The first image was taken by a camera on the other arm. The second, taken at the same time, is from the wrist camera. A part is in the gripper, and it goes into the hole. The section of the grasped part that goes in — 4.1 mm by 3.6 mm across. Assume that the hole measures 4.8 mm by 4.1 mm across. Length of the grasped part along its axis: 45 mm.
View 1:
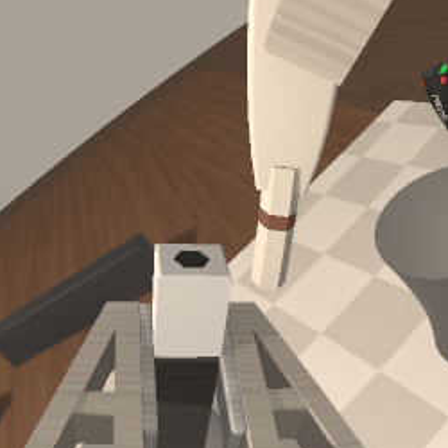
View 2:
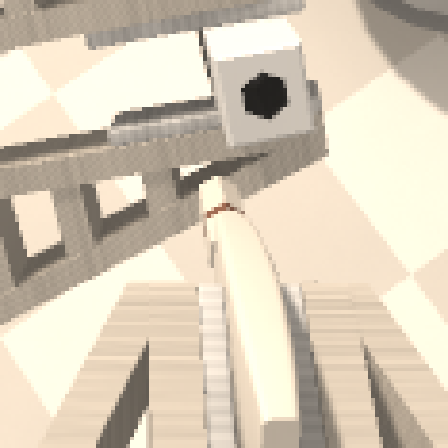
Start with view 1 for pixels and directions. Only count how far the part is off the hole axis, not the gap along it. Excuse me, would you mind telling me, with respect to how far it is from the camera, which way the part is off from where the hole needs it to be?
Too near the camera
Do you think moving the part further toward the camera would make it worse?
Yes
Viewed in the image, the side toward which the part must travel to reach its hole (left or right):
Left
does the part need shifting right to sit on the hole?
no
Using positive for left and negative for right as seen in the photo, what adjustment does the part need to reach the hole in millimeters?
+10 mm
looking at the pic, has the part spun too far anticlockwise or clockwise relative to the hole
clockwise
